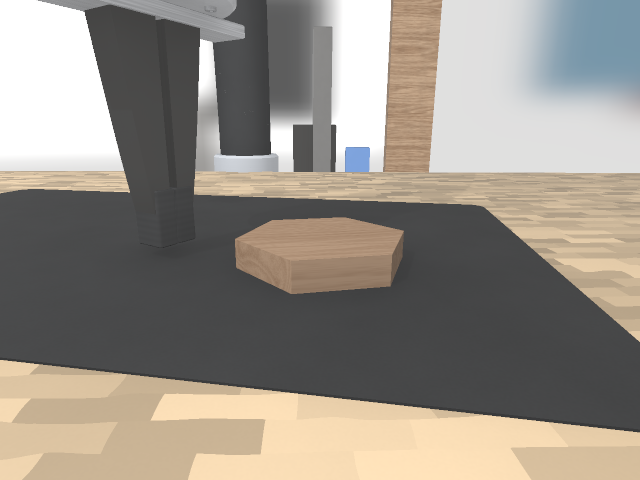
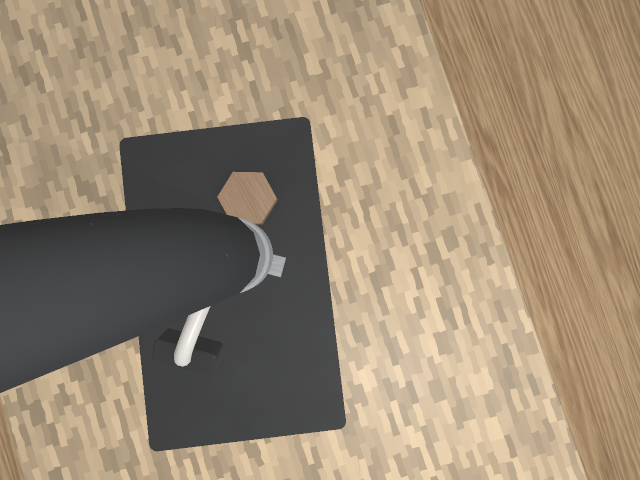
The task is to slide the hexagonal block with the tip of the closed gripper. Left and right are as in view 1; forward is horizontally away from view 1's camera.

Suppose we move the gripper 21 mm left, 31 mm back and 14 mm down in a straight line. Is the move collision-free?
No.
